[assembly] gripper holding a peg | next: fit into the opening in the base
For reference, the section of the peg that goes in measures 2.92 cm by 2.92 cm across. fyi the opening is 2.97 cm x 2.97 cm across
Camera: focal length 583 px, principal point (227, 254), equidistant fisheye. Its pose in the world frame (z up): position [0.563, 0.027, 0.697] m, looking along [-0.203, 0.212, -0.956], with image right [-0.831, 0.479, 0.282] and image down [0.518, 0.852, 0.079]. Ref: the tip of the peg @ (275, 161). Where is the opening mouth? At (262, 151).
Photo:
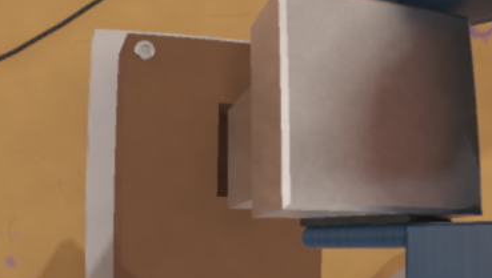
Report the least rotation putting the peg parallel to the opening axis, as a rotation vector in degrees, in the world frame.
[-6, -2, 0]
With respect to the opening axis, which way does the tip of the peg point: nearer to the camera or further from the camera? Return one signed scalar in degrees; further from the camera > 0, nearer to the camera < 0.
3
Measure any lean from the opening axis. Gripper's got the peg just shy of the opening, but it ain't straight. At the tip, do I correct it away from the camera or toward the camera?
Toward
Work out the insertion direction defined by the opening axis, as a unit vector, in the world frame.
[0.00, 0.00, -1.00]
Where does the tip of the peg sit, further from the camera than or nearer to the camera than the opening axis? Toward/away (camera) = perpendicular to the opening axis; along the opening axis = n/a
nearer
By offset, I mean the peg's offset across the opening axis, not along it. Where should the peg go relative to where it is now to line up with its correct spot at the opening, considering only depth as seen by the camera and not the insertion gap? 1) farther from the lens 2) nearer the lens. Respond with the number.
1
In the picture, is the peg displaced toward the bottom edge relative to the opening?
Yes
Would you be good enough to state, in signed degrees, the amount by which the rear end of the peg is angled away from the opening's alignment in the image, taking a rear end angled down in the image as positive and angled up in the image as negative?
-6°
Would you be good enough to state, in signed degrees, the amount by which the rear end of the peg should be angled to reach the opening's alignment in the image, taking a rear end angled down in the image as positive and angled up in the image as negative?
+6°
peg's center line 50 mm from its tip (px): (339, 126)
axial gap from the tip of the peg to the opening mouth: 11.6 mm
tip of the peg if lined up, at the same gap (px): (275, 148)
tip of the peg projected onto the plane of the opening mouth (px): (262, 163)
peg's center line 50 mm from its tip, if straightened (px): (356, 145)
